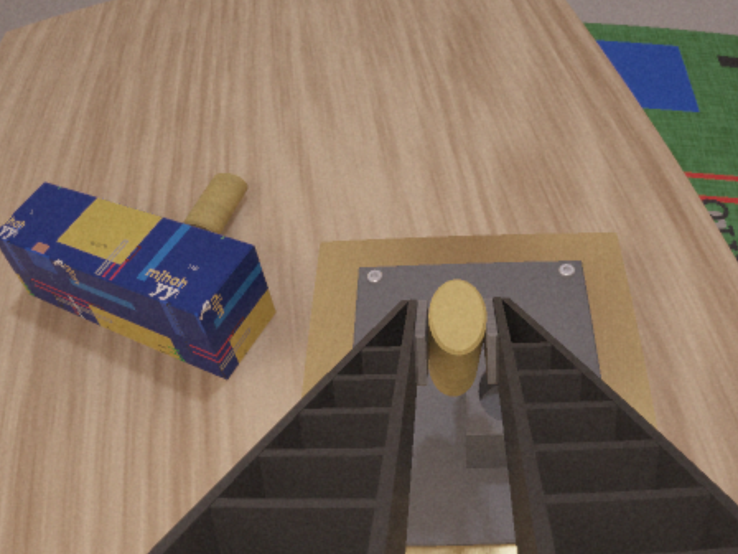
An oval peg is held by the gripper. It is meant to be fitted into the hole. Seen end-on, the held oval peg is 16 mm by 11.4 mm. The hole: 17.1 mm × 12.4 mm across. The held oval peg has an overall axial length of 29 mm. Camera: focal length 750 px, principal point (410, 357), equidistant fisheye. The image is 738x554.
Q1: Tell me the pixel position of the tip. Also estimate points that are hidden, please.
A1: (452, 364)
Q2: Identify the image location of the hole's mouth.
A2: (504, 390)
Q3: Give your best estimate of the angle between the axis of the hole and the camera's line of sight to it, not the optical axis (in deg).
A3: 33°
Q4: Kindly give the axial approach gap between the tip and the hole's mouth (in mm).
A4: 12.2 mm
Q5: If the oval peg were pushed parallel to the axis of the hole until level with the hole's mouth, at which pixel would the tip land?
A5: (454, 393)
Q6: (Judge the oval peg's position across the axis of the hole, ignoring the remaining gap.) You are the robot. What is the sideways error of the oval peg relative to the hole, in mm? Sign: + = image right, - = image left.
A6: -12.3 mm
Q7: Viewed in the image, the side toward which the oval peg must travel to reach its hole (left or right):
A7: Right
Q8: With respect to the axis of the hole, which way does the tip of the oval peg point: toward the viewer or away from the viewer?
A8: away
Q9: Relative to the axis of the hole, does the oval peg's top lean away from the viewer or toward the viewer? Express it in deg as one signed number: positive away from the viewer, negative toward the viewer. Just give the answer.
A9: -16
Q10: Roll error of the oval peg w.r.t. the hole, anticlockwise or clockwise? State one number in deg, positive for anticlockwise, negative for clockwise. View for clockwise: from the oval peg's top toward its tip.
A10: 0
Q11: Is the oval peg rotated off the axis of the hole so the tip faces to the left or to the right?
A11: left
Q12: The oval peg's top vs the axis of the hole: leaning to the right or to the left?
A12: right
